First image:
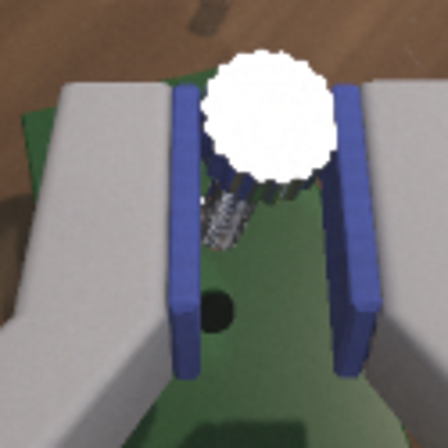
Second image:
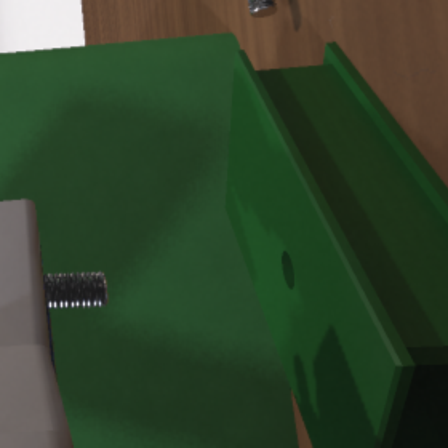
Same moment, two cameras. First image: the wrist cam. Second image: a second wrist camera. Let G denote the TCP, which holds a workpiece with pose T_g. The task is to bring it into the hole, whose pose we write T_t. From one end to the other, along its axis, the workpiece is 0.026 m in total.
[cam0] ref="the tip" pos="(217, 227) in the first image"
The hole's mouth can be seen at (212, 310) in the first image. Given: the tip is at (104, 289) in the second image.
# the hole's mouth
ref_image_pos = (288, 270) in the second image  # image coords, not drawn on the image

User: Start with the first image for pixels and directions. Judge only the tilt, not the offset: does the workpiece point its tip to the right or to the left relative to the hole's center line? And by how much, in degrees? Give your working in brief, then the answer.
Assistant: Tip at (217, 227)
20 mm back along its center line: (258, 142)
If it were straight, that would be at (218, 127)
The difference has a component of 39.6 px to the right
At about 11.22 px/mm, that's 39.6 / 11.22 = 3.5 mm
Its back end leans asin(3.5 / 20) = 10° that way, so its tip points to the left
Answer: Left, 10°

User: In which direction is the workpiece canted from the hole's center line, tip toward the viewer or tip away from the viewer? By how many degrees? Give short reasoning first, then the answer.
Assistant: Tip at (217, 227)
20 mm back along its center line: (258, 142)
If it were straight, that would be at (218, 127)
The difference has a component of 13.5 px toward the viewer
At about 10.28 px/mm, that's 13.5 / 10.28 = 1.3 mm
Its back end leans asin(1.3 / 20) = 4° that way, so its tip points away from the viewer
Answer: Away, 4°

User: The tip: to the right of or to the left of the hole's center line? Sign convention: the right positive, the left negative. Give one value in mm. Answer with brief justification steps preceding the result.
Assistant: Tip at (217, 227), hole at (212, 310)
Gap along the axis ≈ 26.0 mm
Pushed straight in, it lands at (217, 326)
Its miss has a component of 4.3 px to the right
Scale that way ≈ 8.45 px/mm
Offset = 4.3 / 8.45 = 0.5 mm
Answer: +0.5

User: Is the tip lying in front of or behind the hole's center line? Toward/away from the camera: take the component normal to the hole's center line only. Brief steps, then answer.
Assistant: The first image: tip at (217, 227), hole at (212, 310)
The second image: tip at (104, 289), hole at (288, 270)
Let g be the gap along the axis, d the offset away from the first image's camera, and s the offset to the right in the first image
s ≈ 0.5 mm
In the first image it looks 7.7 mm out along the axis: 0.36 g + 0.93 d = 7.7
In the second image it looks 24.8 mm out along the axis: 0.96 g + 0.11 d - 0.24 s = 24.8
Solving: g = 26.2 mm, d = -1.9 mm
Answer: In front
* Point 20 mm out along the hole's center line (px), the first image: (212, 236)
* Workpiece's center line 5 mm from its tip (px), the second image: (70, 290)
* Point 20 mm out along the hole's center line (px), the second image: (144, 277)
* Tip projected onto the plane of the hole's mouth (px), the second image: (292, 280)

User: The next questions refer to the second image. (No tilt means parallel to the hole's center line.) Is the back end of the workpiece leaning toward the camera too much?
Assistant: Yes
